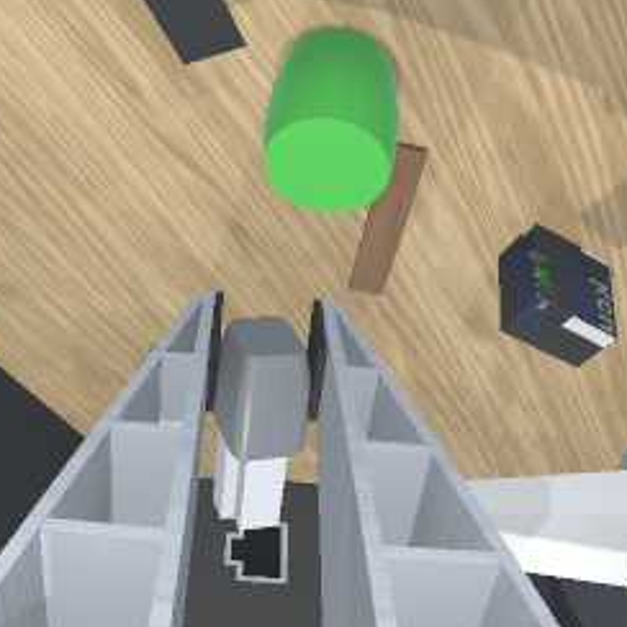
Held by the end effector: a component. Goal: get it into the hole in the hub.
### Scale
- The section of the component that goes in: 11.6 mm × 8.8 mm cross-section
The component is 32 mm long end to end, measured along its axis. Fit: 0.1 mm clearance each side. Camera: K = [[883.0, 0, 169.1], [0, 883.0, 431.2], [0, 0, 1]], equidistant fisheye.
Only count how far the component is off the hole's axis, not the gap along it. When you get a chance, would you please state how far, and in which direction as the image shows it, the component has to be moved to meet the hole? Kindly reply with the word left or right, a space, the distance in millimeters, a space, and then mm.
right 3 mm
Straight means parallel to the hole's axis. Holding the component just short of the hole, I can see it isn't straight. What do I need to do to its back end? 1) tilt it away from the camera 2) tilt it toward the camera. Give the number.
2
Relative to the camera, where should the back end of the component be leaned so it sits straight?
Toward the camera
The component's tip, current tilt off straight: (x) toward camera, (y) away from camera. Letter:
x
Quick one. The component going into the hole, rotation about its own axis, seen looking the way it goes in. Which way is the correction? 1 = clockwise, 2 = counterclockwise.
1
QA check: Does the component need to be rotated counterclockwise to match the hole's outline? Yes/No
No
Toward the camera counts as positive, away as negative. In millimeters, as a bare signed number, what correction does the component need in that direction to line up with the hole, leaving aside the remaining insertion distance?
-1
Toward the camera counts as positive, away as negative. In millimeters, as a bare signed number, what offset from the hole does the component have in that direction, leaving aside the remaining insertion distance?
1
